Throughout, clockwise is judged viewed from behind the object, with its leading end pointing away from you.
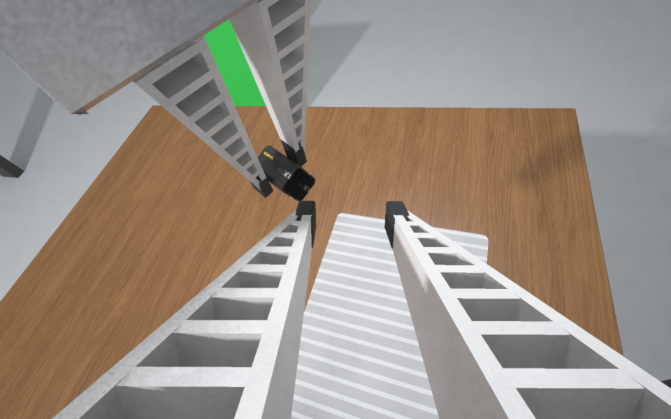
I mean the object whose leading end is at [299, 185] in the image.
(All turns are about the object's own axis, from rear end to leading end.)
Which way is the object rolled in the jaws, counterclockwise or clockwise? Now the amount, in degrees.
19° clockwise
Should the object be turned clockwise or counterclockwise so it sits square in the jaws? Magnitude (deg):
19° counterclockwise
